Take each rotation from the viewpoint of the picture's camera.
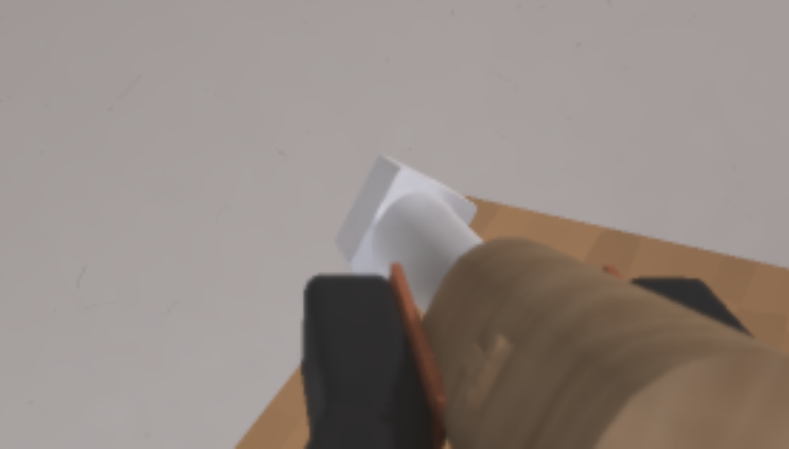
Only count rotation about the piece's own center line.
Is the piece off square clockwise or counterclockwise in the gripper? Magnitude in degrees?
Clockwise, 26 deg
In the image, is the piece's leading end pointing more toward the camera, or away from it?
Away
